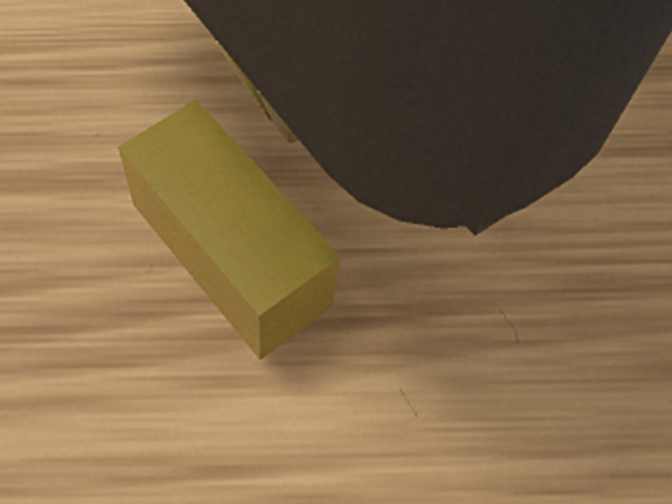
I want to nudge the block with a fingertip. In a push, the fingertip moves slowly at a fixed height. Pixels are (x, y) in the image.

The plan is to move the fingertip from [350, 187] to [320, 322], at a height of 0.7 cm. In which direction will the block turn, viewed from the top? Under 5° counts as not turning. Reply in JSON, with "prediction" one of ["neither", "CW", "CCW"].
{"prediction": "CW"}
